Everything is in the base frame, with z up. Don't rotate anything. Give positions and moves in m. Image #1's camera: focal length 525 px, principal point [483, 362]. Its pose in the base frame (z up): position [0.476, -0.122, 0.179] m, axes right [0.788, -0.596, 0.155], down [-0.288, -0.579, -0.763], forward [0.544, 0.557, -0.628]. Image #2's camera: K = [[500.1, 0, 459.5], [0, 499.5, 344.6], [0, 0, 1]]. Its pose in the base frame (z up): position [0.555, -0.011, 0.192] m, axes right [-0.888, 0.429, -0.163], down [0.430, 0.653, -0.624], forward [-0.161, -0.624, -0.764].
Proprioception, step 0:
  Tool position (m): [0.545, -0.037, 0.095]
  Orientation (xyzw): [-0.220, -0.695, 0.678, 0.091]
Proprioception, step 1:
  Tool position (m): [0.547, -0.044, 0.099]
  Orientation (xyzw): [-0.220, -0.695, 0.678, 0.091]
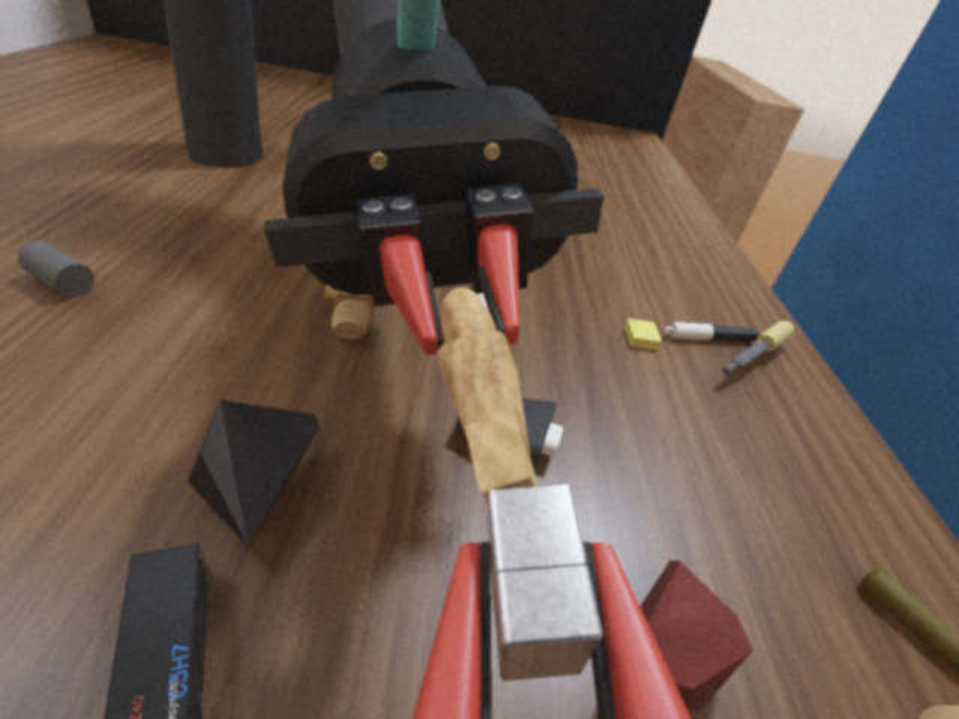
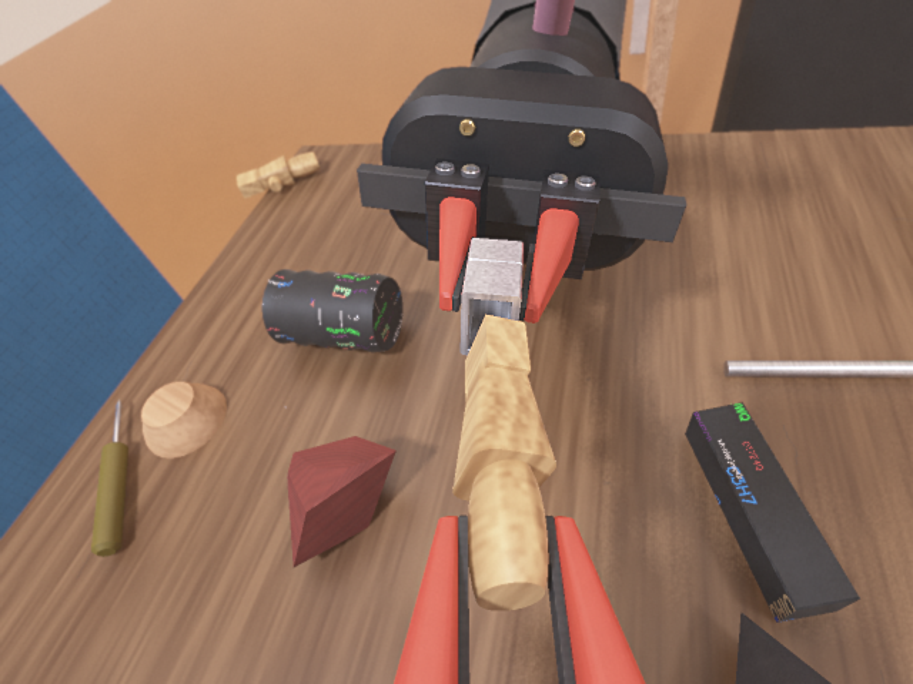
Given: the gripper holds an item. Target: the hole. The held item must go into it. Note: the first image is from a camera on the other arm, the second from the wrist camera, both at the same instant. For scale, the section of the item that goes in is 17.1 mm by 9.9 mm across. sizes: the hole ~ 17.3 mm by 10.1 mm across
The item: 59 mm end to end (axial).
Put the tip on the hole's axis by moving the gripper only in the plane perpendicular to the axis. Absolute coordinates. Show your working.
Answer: Now at [0.547, -0.044, 0.099]
Move by [0.001, -0.001, 0.001]
x: 0.547 + 0.001 = 0.548
y: -0.044 - 0.001 = -0.045
z: 0.099 + 0.001 = 0.100
Final answer: [0.548, -0.045, 0.100]
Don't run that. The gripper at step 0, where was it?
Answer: [0.545, -0.037, 0.095]
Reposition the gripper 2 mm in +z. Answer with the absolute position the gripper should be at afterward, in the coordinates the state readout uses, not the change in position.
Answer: [0.547, -0.044, 0.101]
